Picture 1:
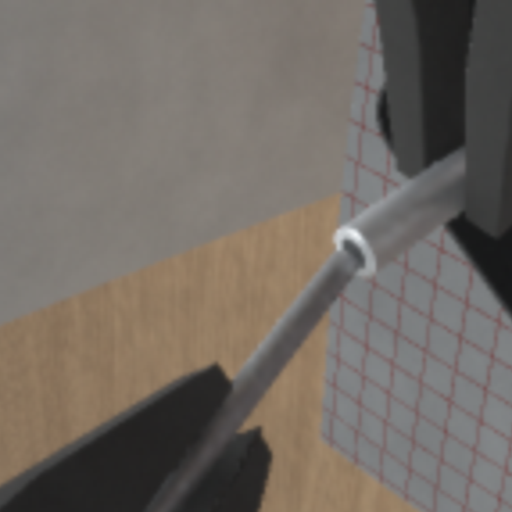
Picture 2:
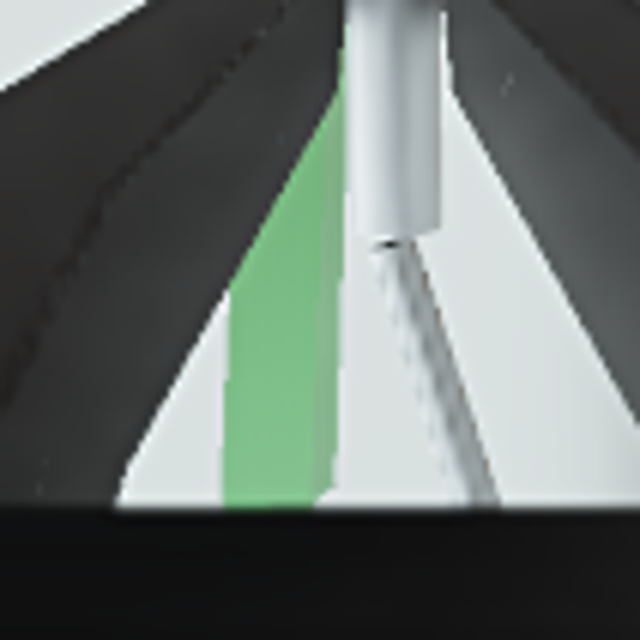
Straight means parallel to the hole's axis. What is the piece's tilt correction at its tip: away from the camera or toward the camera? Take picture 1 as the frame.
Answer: The tip needs 14° toward the camera.

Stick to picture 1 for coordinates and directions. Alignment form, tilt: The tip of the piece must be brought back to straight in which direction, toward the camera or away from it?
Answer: The tip must be brought back 14° toward the camera.

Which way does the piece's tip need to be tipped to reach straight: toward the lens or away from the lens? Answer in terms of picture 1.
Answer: Toward the lens, by 14°.

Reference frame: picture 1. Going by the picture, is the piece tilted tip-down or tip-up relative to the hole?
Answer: tip-up

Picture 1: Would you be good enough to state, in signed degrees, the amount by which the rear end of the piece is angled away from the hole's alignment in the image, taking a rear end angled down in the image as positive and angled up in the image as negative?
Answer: +12°
